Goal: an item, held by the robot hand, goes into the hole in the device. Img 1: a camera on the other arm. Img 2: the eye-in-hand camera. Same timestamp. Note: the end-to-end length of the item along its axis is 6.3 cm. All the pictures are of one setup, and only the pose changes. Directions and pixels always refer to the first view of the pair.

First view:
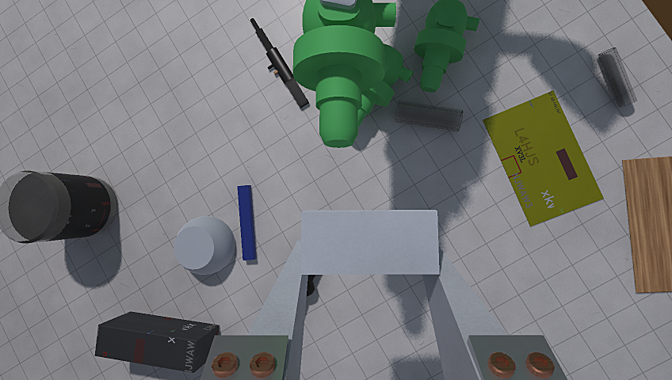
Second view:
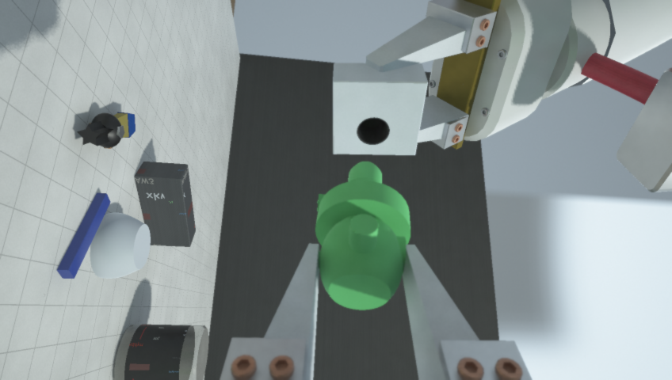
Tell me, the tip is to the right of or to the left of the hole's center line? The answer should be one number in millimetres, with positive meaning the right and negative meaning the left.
-3.3

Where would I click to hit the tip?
(338, 143)

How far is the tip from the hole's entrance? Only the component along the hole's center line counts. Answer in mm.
26.1 mm

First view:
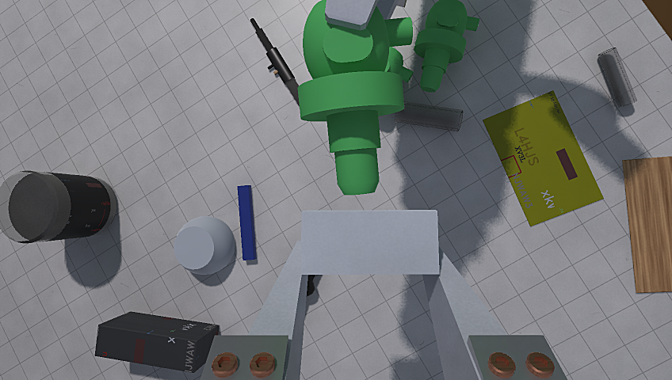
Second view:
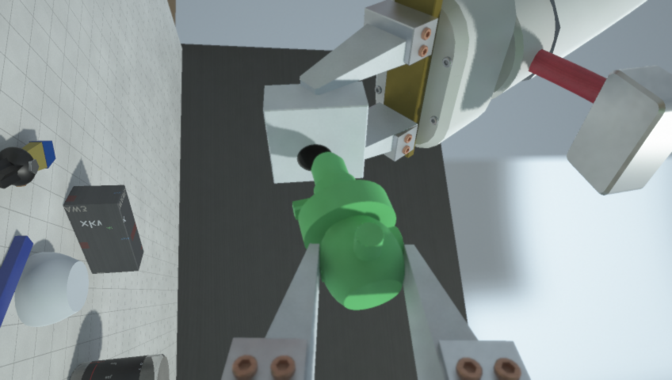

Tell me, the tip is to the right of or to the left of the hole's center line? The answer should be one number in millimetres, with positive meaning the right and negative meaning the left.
+4.0

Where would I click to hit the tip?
(359, 193)

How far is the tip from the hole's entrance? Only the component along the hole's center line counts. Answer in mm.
6.8 mm

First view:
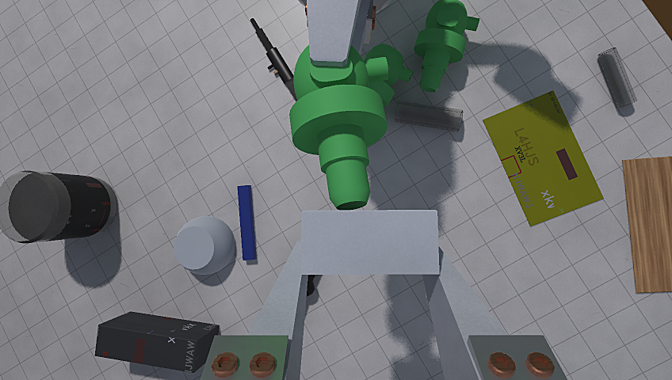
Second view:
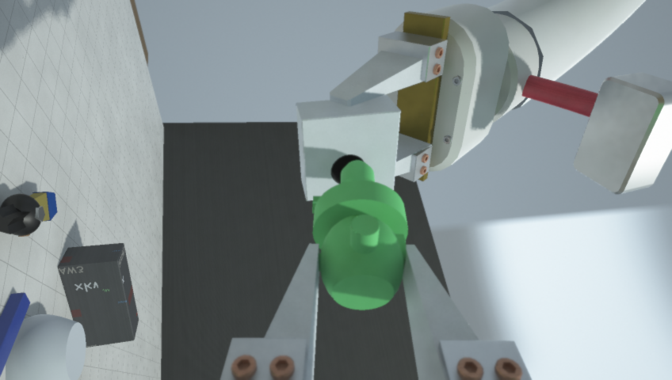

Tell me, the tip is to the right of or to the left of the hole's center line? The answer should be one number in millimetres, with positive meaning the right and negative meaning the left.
+1.3

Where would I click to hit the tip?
(351, 205)

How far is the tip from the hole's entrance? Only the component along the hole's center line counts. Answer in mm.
2.5 mm

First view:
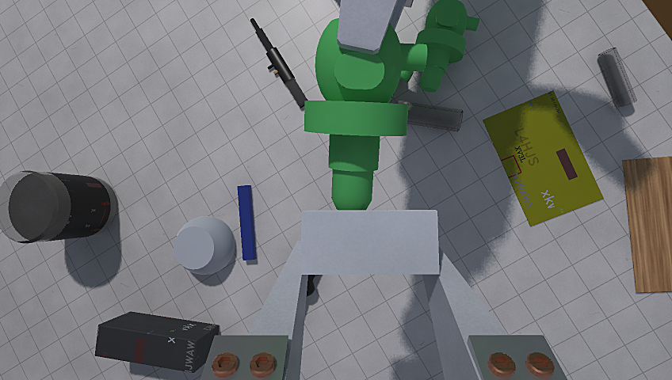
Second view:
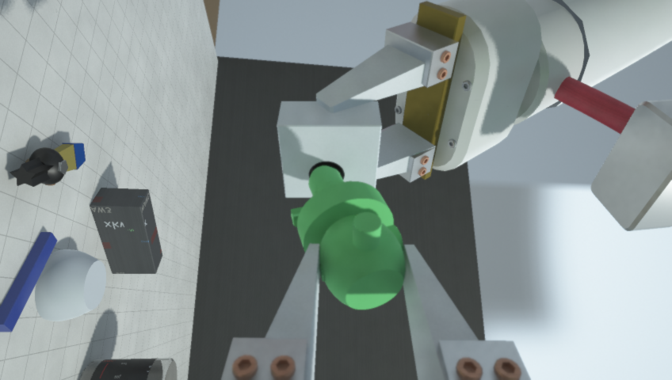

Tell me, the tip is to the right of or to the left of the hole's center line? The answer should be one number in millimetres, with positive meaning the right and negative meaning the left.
+1.1

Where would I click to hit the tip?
(351, 208)

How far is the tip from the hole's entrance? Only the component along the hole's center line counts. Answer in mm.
1.7 mm

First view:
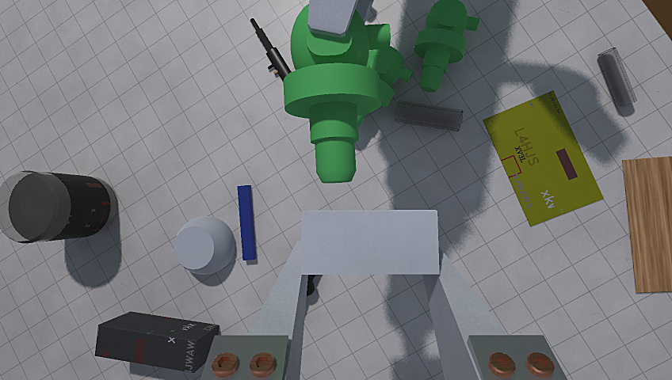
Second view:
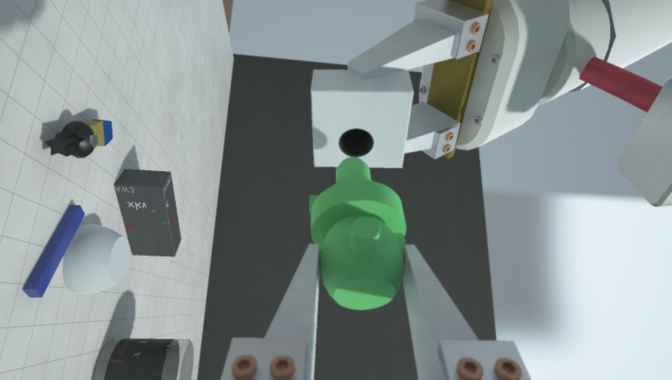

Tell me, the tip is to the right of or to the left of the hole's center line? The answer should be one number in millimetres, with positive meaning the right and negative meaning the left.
-4.0

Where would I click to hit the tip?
(336, 182)

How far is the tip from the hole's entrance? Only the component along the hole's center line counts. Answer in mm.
11.5 mm
